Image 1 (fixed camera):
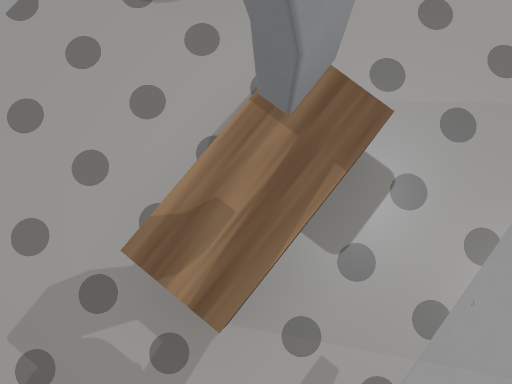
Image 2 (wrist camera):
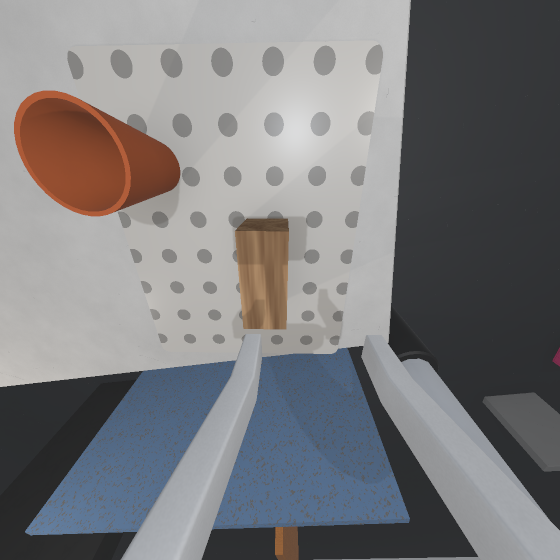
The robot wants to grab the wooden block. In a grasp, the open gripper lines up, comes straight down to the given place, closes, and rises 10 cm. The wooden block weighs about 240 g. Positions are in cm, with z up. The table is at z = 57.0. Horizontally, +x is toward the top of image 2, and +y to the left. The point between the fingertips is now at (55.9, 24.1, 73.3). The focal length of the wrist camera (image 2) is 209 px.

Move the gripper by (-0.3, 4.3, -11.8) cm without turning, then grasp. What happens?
It's held firmly, and lifts cleanly.
